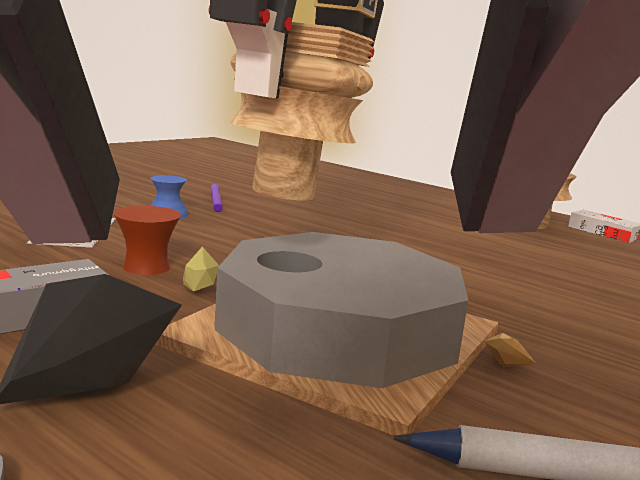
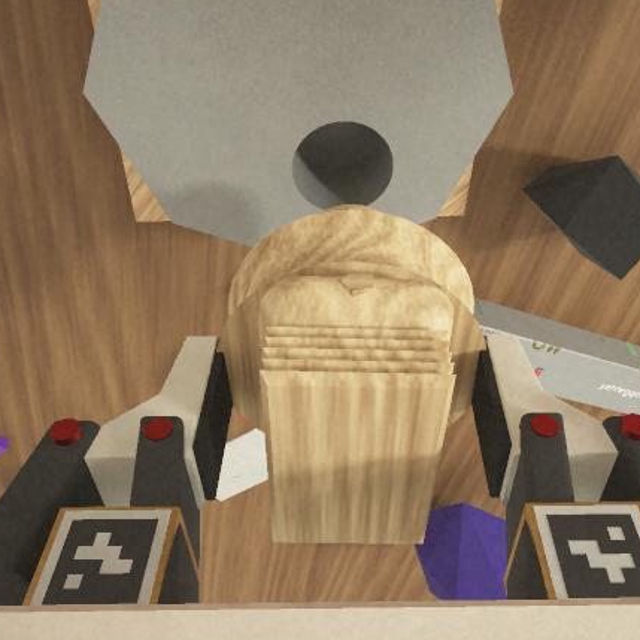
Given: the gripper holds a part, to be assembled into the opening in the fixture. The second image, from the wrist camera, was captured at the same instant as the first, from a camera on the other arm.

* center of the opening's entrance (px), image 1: [289, 261]
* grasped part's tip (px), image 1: [283, 193]
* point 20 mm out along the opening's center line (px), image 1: [293, 215]
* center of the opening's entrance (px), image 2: [342, 169]
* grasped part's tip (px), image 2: [351, 247]
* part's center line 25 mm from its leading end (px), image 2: [351, 312]
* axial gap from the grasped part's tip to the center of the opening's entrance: 28.2 mm
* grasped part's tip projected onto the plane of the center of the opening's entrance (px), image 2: [342, 188]
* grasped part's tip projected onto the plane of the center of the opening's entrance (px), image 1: [278, 258]

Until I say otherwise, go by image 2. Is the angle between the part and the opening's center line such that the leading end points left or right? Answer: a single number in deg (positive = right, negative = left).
5

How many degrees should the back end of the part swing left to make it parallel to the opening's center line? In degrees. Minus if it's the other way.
-5

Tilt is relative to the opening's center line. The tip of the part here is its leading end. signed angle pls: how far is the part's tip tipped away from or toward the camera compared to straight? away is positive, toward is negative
+3°

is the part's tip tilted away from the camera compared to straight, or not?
yes

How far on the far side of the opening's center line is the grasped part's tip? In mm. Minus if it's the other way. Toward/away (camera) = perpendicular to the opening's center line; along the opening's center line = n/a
5.9

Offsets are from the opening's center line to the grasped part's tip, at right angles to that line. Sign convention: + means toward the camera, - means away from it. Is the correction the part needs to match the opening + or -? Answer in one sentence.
The correction is +.

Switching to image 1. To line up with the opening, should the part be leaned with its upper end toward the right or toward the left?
Its upper end should be leaned toward the left.
